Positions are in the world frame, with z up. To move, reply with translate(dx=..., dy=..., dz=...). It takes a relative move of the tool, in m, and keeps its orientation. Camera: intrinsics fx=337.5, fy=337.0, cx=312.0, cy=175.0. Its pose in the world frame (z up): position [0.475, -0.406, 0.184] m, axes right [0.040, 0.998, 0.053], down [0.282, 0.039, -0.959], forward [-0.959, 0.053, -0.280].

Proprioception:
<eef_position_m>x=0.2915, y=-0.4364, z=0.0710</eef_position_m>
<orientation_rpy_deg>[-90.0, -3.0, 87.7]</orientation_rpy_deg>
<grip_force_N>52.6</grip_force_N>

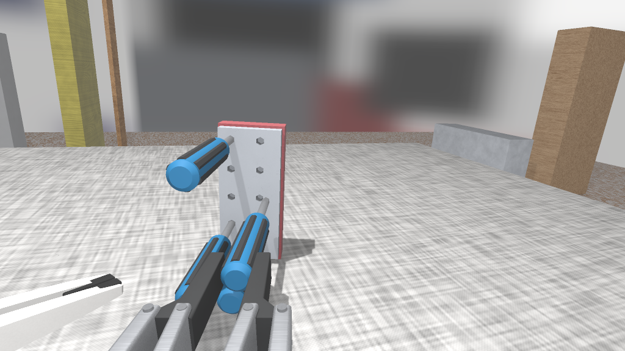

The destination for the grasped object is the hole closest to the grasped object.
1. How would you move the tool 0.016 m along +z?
translate(dx=0.0000, dy=0.0000, dz=0.0160)

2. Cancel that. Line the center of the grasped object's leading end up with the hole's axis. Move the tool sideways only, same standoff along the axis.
translate(dx=-0.0003, dy=-0.0071, dz=-0.0008)
